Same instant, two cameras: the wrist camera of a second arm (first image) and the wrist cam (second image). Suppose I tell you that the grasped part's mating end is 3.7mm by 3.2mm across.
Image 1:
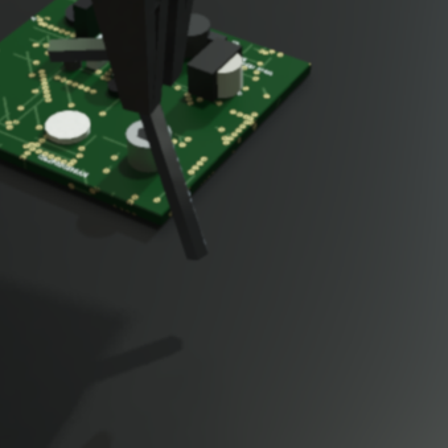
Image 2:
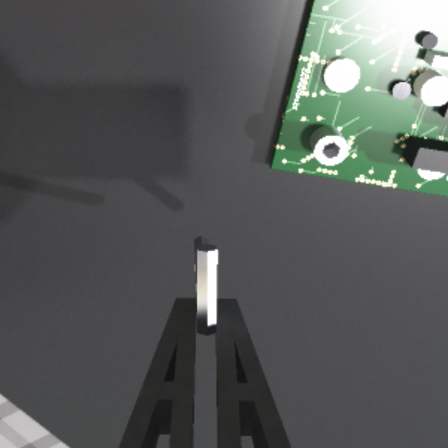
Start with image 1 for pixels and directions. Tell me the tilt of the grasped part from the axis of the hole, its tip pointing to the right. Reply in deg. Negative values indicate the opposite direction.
14
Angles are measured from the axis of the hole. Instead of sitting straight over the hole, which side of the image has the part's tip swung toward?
Right
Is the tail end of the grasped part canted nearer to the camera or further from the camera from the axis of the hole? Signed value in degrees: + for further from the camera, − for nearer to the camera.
9
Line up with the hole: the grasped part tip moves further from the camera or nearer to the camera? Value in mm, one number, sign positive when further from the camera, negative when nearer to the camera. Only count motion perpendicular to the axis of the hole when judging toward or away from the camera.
36.4
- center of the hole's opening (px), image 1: [148, 133]
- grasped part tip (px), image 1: [197, 254]
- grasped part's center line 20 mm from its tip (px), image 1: [160, 142]
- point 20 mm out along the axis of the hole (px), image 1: [144, 37]
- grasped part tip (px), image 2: [201, 242]
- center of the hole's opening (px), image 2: [331, 150]
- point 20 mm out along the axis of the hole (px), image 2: [354, 197]
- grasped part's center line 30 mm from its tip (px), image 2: [205, 303]
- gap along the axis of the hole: 5.4 mm
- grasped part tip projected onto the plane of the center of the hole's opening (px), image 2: [201, 229]
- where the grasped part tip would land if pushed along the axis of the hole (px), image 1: [198, 280]
